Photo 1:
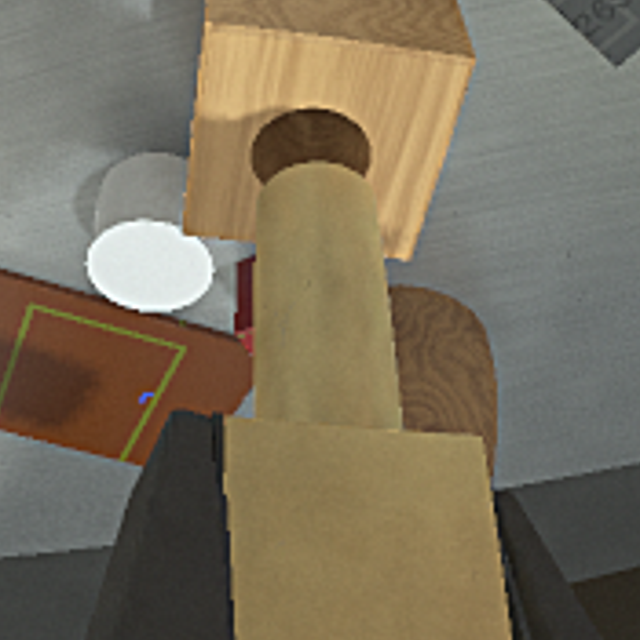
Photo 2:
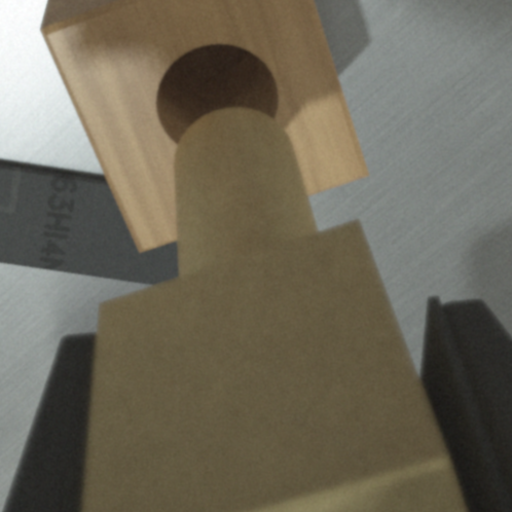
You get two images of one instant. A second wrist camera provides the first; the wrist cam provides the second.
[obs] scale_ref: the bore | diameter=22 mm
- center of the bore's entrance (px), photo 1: x=311, y=157
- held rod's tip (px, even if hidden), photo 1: x=315, y=202
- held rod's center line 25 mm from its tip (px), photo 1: x=322, y=312
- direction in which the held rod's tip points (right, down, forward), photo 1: [0.03, -0.75, 0.66]
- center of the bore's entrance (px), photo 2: x=217, y=102
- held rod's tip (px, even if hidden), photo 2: x=233, y=158
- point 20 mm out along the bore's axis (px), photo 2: x=225, y=149
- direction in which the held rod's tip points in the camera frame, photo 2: [-0.01, -0.45, 0.89]
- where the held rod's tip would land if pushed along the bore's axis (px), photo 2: x=225, y=118
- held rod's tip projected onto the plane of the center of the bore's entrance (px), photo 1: x=312, y=141

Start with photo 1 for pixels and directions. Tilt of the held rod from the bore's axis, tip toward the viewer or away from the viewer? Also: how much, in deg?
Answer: 1° toward

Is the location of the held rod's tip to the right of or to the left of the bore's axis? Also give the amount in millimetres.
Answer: 0.4 mm right

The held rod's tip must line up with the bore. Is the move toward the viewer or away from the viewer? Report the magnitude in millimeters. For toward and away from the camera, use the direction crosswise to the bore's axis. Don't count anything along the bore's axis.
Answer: 3.5 mm away

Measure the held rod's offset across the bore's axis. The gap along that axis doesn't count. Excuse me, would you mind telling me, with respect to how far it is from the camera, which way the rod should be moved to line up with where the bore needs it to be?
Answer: Farther from the camera

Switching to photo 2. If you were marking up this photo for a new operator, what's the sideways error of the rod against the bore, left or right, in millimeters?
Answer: Right, 1.0 mm

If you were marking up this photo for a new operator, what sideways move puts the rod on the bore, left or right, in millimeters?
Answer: Left, 1.0 mm
